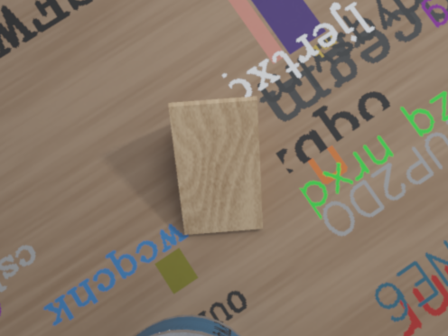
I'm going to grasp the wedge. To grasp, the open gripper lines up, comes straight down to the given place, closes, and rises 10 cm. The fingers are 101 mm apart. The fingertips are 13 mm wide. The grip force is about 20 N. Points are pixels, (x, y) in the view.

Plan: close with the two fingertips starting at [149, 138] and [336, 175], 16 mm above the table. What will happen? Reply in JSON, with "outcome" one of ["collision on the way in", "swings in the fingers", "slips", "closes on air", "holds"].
{"outcome": "holds"}
